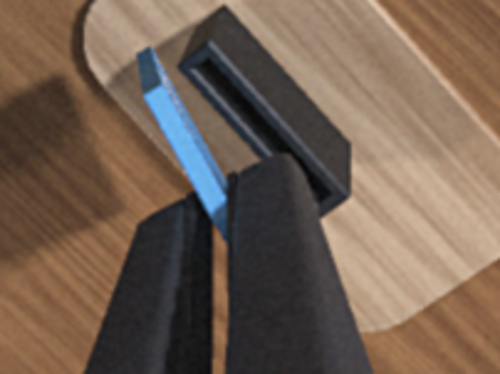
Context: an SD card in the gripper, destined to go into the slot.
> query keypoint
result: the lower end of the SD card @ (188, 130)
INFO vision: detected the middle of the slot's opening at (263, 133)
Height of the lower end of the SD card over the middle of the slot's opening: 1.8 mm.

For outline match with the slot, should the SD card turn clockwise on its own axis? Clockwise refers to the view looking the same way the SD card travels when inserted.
no
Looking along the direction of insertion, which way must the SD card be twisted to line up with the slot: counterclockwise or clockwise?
counterclockwise
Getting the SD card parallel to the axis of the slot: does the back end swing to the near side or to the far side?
far side
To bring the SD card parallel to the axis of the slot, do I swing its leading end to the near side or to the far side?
near side
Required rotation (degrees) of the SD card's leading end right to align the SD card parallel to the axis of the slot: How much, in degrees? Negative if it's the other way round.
10
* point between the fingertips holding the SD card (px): (220, 194)
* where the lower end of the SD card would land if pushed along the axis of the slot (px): (190, 123)
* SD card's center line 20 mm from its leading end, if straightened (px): (153, 218)
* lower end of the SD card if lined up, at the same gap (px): (261, 139)
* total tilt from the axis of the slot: 22°
